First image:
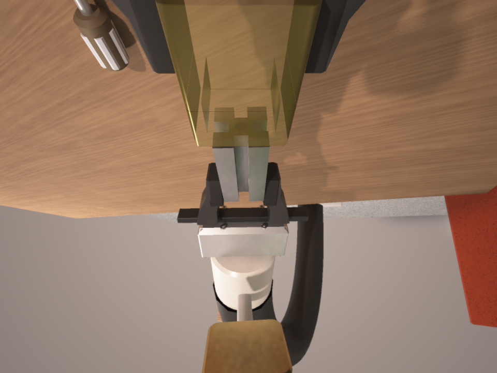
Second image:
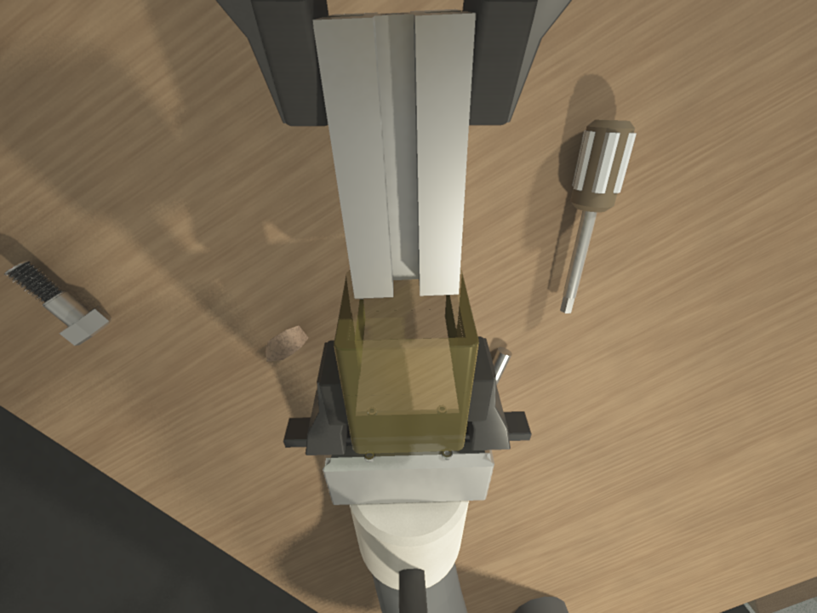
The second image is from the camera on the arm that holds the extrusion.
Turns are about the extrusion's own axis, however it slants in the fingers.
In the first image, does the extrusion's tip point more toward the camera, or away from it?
toward
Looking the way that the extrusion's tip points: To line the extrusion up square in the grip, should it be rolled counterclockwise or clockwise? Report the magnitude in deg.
0°
